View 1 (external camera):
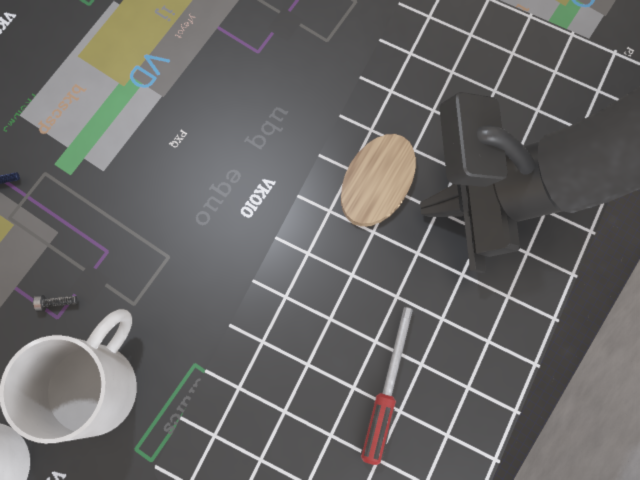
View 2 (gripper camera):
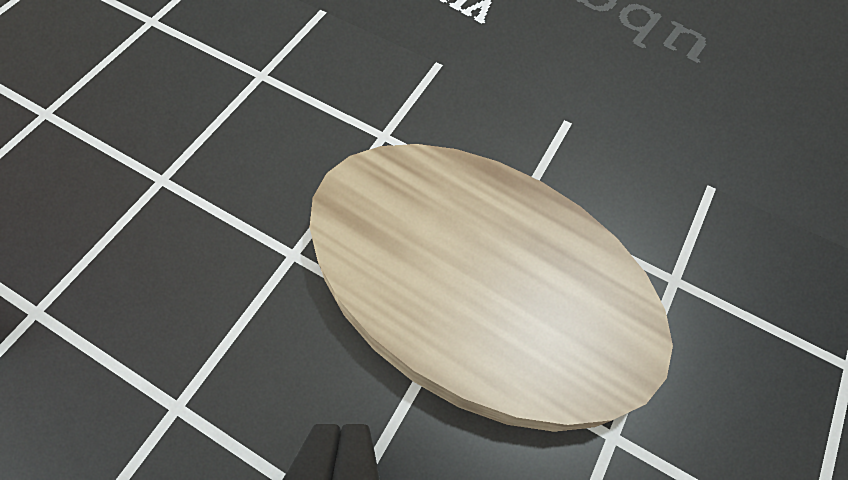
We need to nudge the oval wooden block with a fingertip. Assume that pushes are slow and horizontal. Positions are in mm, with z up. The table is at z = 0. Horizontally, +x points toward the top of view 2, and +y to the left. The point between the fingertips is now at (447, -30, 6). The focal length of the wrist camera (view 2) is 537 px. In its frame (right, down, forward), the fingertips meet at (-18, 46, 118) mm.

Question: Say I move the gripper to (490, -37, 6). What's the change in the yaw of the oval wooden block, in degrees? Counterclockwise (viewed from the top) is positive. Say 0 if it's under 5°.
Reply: -25
